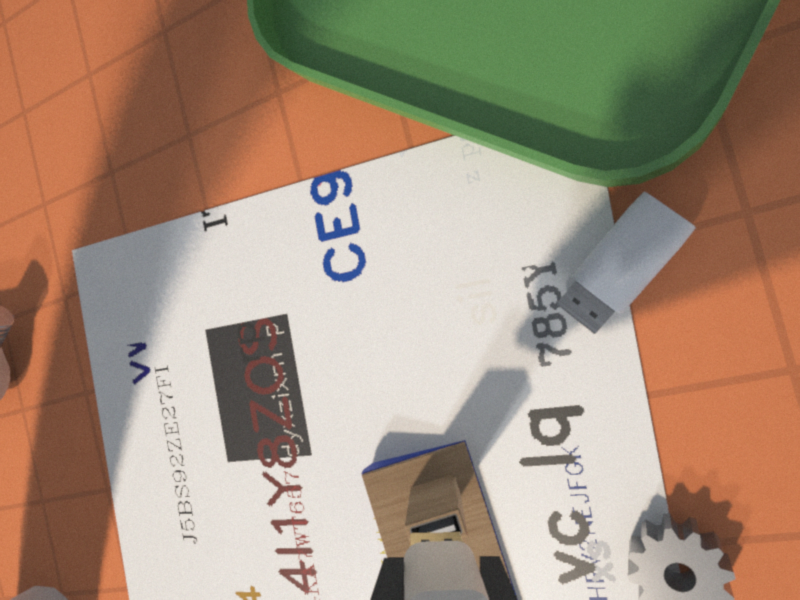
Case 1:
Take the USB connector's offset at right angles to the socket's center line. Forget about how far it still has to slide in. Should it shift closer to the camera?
No

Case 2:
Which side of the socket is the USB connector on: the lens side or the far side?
the lens side

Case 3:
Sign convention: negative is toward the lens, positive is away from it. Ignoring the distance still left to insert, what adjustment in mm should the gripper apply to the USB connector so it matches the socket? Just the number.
1.1

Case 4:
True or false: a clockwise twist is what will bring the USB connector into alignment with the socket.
False

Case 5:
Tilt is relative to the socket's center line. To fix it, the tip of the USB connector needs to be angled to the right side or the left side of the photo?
It needs to be angled to the right side.

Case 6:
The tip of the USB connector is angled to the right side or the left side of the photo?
It is angled to the left side.
